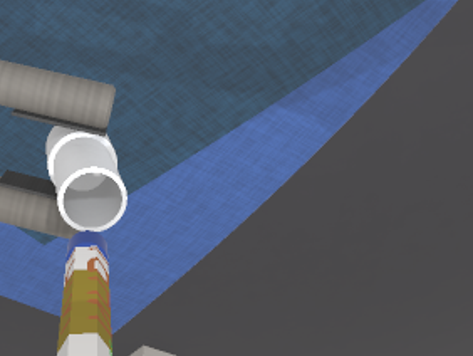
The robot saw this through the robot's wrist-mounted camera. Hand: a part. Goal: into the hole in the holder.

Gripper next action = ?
Tilt the part's back end 5° right and 3° to the far side, pivoting on its leading end. Move the part 4.0 mm right and 11.4 mm to the near side. Then guide it straight in.
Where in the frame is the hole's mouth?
(92, 200)
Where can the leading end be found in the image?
(87, 247)
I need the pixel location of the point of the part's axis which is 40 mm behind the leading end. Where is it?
(85, 332)
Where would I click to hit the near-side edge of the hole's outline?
(86, 173)
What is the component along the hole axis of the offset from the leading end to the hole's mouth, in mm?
0.8 mm
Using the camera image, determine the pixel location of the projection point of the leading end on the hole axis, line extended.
(93, 201)
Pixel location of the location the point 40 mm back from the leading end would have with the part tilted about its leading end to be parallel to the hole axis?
(105, 335)
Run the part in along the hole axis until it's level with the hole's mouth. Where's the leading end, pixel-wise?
(87, 245)
